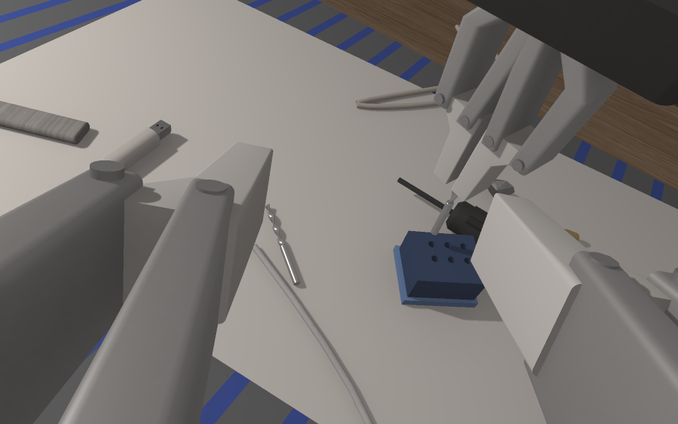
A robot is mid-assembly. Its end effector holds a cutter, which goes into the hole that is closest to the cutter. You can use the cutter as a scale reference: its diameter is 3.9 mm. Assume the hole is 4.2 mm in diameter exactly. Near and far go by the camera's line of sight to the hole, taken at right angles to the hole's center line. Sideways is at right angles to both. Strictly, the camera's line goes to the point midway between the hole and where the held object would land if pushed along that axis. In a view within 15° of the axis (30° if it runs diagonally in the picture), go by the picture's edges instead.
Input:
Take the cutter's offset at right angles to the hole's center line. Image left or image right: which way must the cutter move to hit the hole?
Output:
Image right
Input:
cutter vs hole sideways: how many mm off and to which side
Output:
2 mm, left
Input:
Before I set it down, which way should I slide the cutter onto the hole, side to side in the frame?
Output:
Right
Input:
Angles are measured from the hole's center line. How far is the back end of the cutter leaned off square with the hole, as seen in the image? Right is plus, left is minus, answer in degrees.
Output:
-2°
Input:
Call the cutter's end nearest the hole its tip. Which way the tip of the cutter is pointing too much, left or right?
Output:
It points too much to the right.
